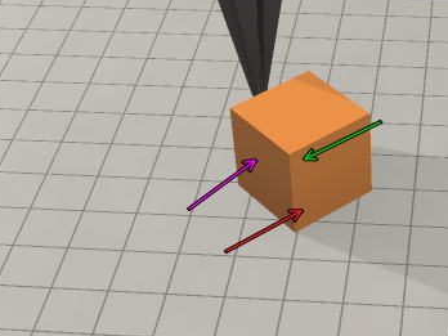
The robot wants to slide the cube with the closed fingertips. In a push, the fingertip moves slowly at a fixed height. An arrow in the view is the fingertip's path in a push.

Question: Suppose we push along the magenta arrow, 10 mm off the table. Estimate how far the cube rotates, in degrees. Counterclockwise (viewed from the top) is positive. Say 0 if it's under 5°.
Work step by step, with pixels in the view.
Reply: The push goes from (189, 209) to (255, 160).
In the view, it goes mostly right.
The center of mass is at (302, 150). Projected to the push's height, it's at (303, 174).
The push's line passes above the center of mass.
Pushing right, above the center of mass, turns it clockwise.
Answer: -30
